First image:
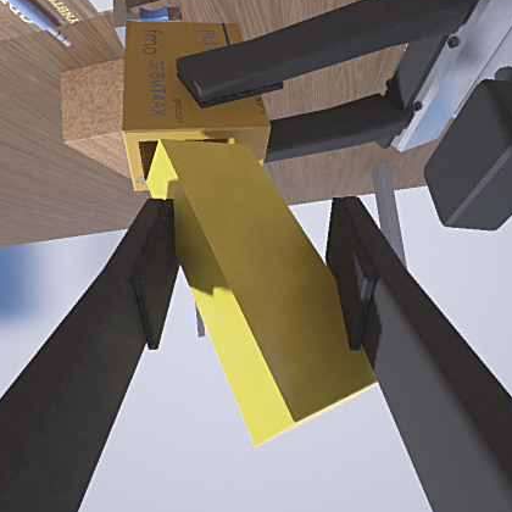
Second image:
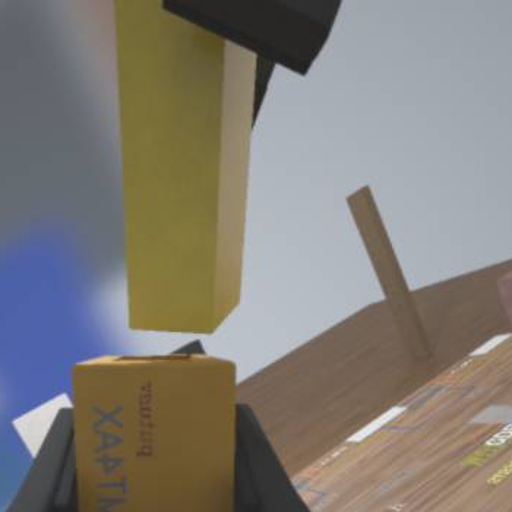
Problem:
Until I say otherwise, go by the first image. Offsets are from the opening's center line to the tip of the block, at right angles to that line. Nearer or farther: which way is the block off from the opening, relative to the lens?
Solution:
Nearer

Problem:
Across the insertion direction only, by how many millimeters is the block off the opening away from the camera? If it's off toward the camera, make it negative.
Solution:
-7 mm

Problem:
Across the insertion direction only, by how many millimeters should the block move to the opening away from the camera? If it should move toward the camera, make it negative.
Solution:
+7 mm

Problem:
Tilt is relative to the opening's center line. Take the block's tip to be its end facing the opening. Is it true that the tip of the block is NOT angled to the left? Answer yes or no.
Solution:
no

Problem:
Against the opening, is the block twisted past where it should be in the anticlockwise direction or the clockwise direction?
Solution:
clockwise

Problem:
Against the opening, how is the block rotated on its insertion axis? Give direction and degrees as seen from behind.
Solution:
Clockwise 19°

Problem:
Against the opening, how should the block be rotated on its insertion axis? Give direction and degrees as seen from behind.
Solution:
Anticlockwise 19°

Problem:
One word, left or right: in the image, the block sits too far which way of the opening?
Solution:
right

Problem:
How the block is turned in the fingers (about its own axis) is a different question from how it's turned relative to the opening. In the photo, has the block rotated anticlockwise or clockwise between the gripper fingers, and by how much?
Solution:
It has rotated 27° clockwise between the fingers.

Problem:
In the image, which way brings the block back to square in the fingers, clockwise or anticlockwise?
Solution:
anticlockwise
